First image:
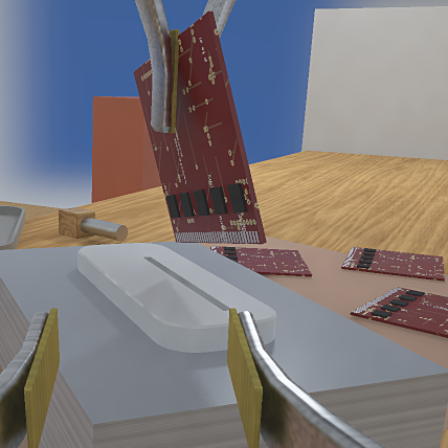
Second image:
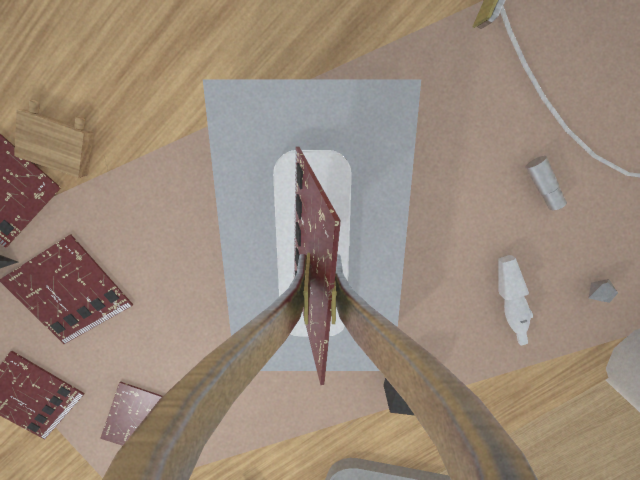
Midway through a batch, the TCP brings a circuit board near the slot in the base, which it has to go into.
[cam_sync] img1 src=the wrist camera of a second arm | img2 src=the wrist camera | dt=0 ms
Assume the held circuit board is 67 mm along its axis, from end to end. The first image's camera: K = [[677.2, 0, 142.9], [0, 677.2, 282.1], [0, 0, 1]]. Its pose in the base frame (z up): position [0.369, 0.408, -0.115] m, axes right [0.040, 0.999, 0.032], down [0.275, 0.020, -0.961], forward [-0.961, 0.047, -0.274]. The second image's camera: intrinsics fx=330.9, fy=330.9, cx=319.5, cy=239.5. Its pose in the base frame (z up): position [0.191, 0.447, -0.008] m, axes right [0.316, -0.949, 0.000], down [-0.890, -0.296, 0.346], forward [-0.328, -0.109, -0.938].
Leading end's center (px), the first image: (214, 242)
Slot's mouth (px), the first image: (182, 280)
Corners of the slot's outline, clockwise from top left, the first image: (142, 257), (150, 256), (233, 310), (223, 310)
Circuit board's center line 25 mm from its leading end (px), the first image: (197, 171)
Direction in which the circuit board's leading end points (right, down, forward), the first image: [0.25, 0.96, 0.14]
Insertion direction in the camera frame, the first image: [-0.03, 0.96, 0.27]
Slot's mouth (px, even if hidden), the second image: (304, 241)
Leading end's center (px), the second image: (296, 219)
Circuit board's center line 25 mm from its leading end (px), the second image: (305, 247)
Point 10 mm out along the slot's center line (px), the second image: (304, 247)
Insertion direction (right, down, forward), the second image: [0.00, -0.35, 0.94]
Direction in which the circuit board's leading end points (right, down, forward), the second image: [-0.22, -0.53, 0.82]
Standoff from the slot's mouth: 18.2 mm
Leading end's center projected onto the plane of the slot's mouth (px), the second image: (298, 209)
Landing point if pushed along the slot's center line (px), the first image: (211, 293)
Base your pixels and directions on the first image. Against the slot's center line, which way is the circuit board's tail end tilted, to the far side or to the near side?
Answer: Far side
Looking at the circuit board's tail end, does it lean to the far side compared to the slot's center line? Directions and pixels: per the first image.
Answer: Yes
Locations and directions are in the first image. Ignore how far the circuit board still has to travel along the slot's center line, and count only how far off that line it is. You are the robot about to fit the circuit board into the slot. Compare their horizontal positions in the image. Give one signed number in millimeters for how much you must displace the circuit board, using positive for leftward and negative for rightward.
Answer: +10.9 mm
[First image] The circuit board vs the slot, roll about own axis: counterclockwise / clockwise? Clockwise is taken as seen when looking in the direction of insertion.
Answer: Clockwise
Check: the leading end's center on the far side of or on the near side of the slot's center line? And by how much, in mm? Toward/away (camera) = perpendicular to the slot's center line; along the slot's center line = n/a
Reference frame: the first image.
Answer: 15.1 mm to the near side
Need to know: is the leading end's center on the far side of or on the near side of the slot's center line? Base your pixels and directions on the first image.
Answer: Near side
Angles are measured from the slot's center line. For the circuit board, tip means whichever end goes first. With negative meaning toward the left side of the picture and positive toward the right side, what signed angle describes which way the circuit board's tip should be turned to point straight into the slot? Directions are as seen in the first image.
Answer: -17°
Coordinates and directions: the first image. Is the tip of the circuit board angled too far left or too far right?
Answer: Too far right
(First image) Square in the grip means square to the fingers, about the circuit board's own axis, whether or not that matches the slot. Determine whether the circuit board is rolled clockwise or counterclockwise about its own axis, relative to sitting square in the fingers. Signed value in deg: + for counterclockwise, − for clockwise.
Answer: -3
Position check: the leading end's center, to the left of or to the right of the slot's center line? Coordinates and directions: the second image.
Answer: Left
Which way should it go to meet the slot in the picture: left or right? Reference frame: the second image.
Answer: Right
